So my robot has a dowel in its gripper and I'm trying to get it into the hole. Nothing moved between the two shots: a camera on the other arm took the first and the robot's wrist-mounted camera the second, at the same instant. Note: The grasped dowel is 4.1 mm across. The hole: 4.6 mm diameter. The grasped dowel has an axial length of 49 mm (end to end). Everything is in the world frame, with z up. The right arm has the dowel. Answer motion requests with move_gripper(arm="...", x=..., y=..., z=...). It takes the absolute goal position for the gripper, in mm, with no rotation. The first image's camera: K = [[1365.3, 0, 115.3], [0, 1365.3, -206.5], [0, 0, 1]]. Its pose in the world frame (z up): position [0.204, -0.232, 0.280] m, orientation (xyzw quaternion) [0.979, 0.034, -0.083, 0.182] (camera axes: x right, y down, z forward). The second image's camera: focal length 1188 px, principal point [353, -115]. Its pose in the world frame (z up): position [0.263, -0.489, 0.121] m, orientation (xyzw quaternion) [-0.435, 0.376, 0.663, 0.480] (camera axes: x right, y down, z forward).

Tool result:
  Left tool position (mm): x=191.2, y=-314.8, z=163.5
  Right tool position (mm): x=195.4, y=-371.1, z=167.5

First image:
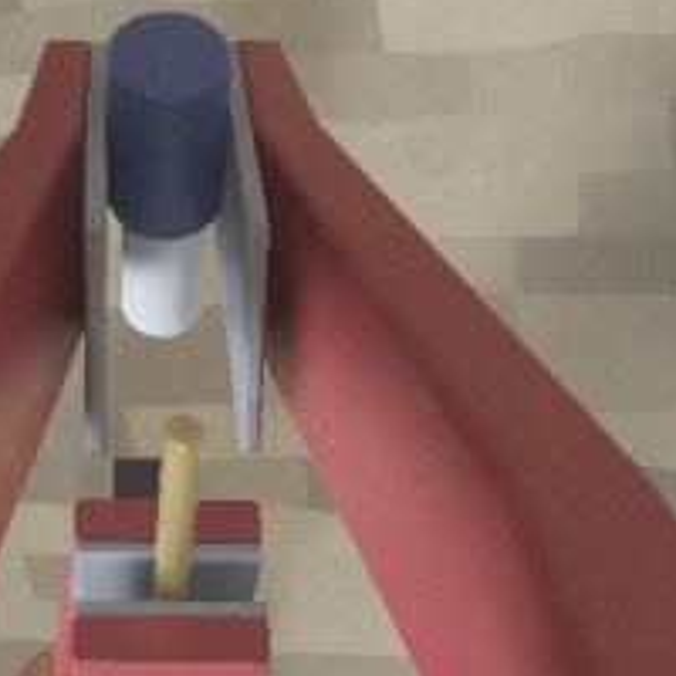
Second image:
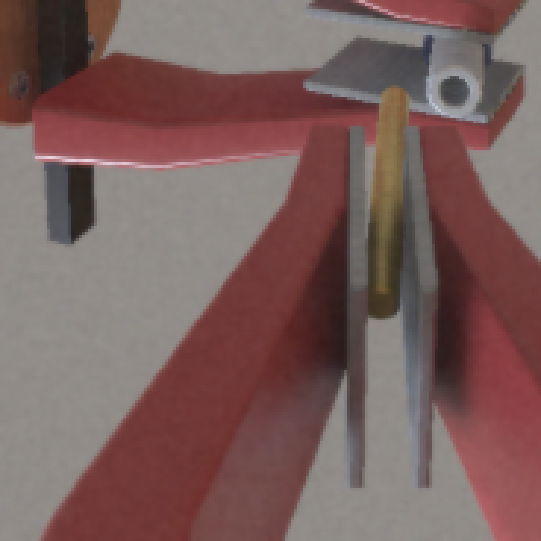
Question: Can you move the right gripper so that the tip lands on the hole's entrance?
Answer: move_gripper(arm="right", x=191.7, y=-360.8, z=161.8)
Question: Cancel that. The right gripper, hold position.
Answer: move_gripper(arm="right", x=195.4, y=-371.1, z=167.5)
